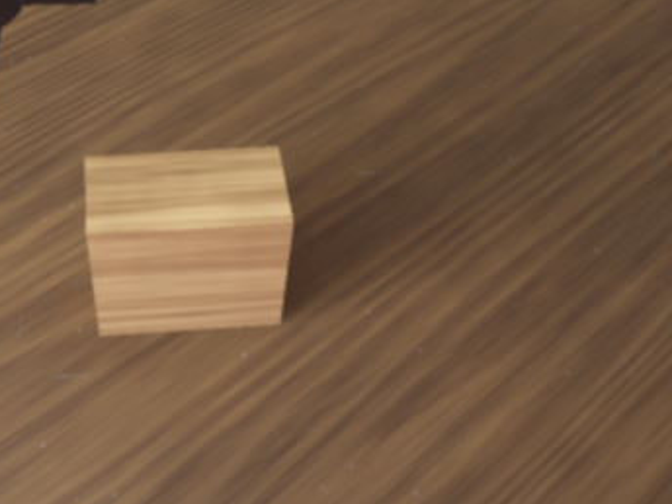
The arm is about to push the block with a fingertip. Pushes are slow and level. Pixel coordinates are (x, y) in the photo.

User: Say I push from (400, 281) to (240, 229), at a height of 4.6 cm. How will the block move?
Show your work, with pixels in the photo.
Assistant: In the photo, it goes mostly left.
The center of mass is at (186, 243). Projected to the push's height, it's at (186, 211).
The push's line passes through the center of mass.
Pushing left, through the center of mass, slides it with almost no turn.
Answer: It slides along with almost no turn.
